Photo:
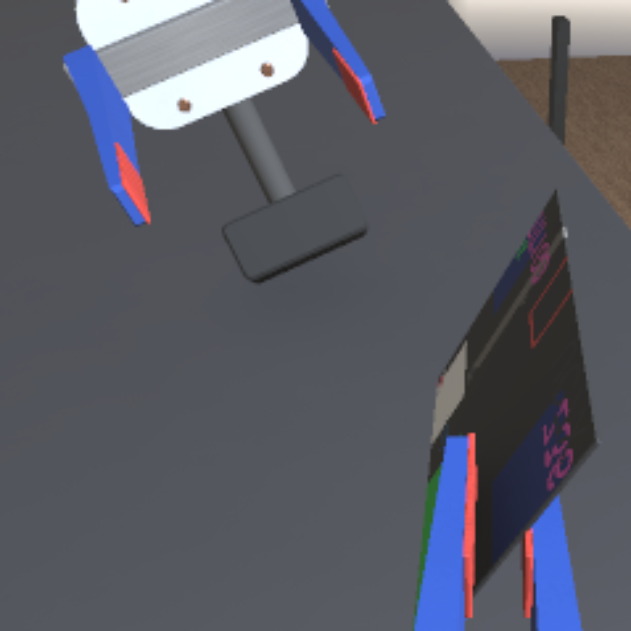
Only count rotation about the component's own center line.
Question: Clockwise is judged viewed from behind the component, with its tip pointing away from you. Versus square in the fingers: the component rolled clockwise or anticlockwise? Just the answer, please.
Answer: clockwise

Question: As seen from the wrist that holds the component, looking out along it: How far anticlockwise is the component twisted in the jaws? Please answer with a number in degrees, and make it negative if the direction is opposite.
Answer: -30
